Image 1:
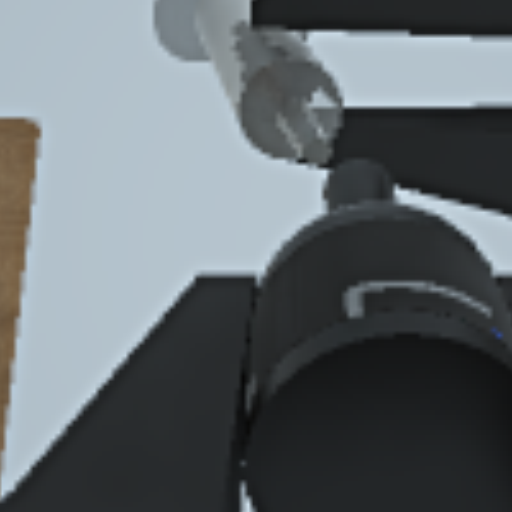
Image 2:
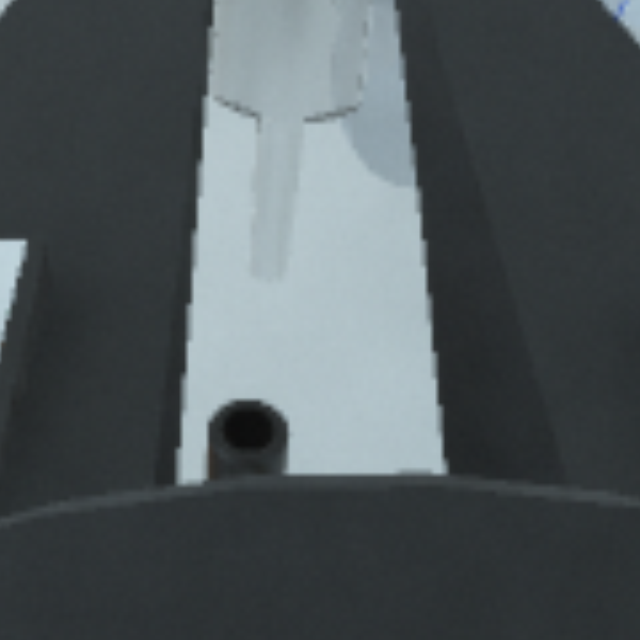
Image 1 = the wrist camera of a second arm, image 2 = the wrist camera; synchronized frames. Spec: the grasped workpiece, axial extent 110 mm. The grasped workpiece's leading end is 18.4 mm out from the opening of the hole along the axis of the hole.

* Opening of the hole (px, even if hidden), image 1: [358, 190]
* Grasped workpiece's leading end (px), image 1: [316, 152]
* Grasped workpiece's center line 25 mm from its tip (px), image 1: [288, 105]
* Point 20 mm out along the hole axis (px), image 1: [350, 140]
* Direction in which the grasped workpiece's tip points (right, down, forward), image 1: [0.22, 0.38, -0.90]
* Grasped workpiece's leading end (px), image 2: [268, 270]
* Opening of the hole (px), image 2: [248, 429]
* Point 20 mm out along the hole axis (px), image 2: [256, 291]
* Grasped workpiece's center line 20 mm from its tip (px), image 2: [282, 107]
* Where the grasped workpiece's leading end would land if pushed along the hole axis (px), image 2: [260, 394]
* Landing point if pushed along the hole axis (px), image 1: [320, 200]
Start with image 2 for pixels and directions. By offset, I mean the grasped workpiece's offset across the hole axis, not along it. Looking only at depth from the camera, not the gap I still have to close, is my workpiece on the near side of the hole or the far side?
It's on the far side.
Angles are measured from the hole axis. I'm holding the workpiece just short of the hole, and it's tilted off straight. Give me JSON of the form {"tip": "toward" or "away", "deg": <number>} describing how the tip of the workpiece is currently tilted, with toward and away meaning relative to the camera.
{"tip": "toward", "deg": 10}
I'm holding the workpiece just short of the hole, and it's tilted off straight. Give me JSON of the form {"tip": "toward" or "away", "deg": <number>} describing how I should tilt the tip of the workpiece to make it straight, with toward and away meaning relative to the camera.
{"tip": "away", "deg": 10}
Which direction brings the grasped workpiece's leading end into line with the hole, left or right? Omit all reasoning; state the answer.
Left
